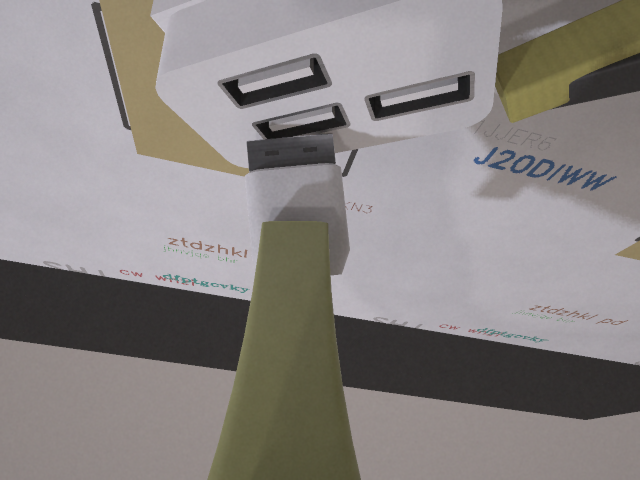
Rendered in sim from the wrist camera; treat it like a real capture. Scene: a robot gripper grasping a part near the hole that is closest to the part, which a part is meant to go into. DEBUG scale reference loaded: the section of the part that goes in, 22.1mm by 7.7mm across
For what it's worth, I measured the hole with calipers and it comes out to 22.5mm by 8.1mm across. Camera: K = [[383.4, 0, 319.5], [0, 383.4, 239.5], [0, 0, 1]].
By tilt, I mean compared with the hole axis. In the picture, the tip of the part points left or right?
left

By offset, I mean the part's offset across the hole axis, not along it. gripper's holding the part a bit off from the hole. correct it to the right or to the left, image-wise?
to the right

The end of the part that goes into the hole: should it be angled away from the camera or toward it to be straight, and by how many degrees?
Away from the camera, 14.8°

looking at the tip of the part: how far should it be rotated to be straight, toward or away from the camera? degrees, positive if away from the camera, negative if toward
+14.8°

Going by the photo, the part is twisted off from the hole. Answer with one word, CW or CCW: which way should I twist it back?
CCW

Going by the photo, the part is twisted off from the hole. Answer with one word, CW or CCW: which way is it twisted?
CW

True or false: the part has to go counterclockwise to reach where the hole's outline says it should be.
True.

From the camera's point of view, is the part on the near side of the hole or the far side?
The far side.
